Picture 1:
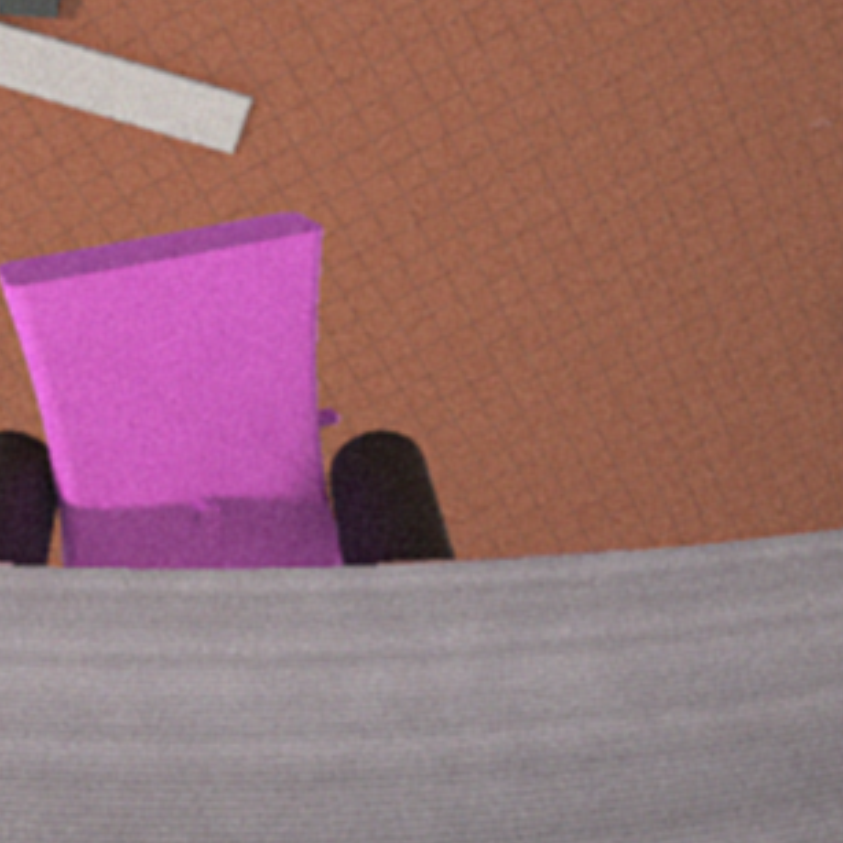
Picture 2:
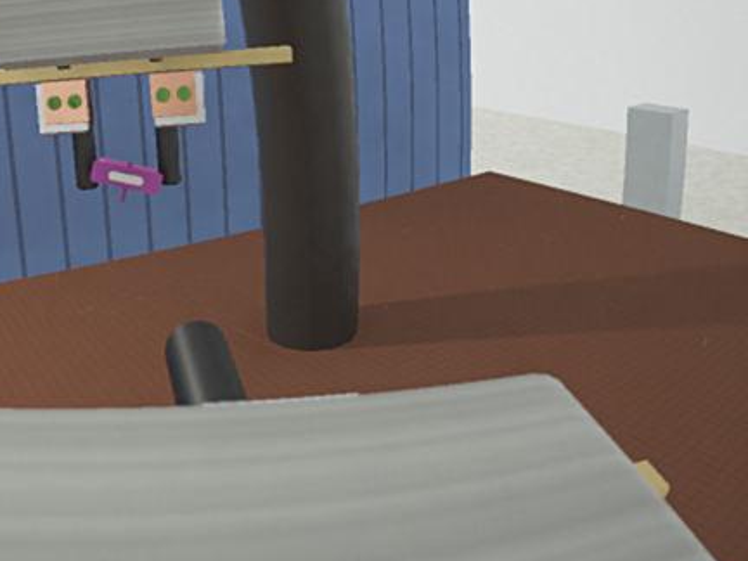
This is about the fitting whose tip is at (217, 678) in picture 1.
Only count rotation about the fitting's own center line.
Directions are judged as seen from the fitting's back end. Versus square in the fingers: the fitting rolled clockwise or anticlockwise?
Anticlockwise
